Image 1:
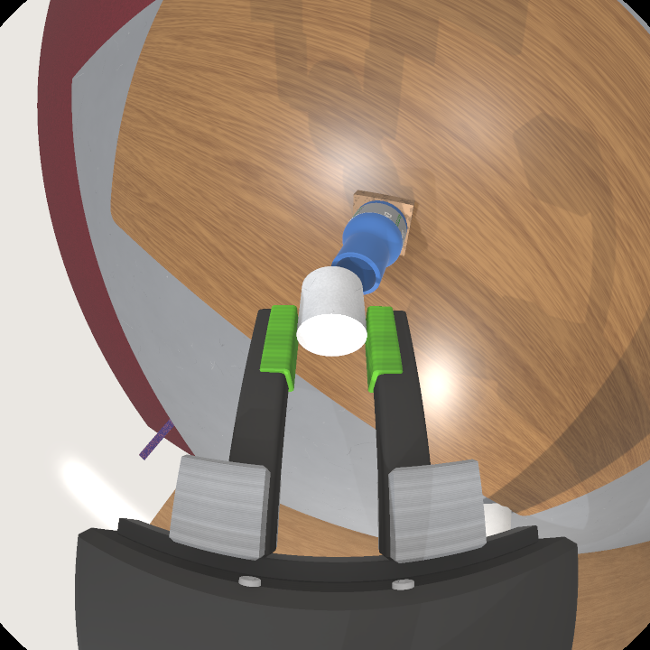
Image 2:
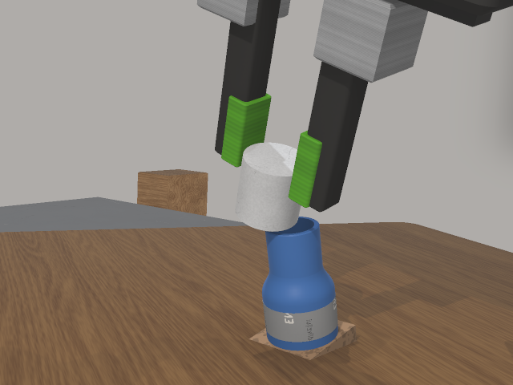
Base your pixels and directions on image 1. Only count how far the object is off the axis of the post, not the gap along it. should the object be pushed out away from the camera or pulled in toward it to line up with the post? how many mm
pulled in toward the camera, 8.0 mm
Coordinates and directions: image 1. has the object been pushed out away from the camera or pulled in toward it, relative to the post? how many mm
pushed out away from the camera, 8.0 mm
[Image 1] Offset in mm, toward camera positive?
-8.0 mm
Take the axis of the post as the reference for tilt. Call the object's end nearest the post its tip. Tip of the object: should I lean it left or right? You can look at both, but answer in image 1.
Right.
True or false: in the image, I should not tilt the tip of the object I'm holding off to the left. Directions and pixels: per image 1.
True
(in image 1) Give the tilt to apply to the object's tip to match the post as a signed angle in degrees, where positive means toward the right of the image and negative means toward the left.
+20°
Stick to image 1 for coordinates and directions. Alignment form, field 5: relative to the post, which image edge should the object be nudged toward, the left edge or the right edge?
Right edge
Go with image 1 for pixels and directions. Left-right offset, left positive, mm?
5.6 mm
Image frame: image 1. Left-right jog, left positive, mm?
-5.6 mm
